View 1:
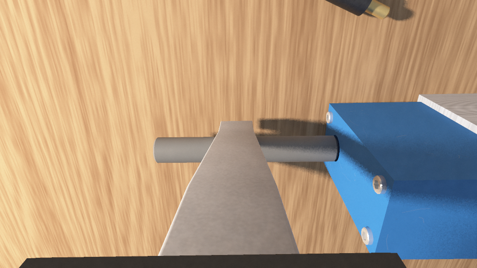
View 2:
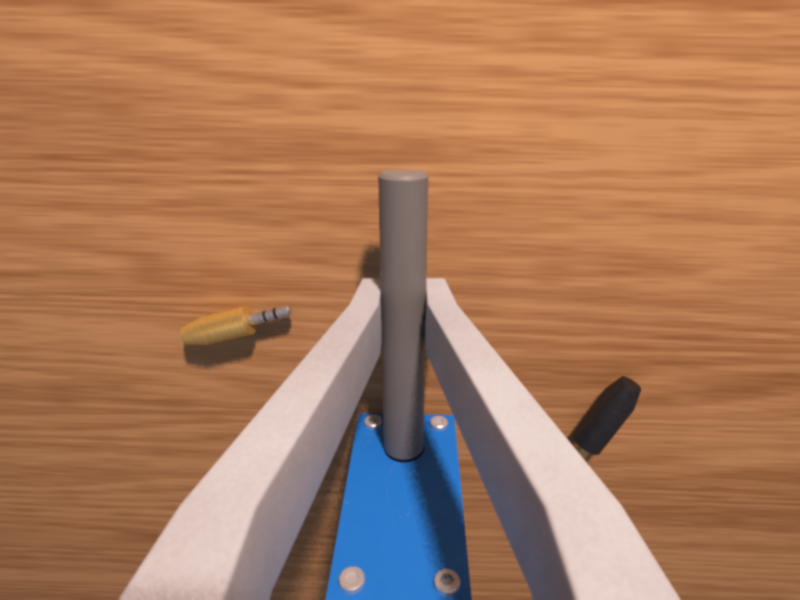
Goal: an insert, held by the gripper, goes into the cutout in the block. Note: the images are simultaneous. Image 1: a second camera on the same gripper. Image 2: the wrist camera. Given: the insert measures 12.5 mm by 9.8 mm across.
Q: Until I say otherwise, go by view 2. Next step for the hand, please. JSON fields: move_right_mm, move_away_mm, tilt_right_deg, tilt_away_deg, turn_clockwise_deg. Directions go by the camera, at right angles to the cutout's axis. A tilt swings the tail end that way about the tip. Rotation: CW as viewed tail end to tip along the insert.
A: {"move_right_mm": 0.1, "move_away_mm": 0.1, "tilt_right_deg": 0, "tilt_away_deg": -1, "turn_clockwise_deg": 2}
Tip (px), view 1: (334, 148)
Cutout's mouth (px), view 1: (334, 148)
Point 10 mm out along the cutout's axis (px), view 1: (314, 148)
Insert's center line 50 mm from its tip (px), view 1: (230, 149)
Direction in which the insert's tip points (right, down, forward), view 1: [1.00, -0.01, -0.02]
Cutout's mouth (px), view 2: (404, 447)
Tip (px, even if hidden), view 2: (403, 447)
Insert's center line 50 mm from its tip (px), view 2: (403, 305)
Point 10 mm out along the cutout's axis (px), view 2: (404, 422)
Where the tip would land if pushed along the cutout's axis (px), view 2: (403, 447)
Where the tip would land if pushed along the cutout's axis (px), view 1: (334, 148)

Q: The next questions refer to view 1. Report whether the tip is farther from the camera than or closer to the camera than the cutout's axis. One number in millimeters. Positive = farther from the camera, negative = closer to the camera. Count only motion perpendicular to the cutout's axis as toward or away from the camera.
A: 0.0
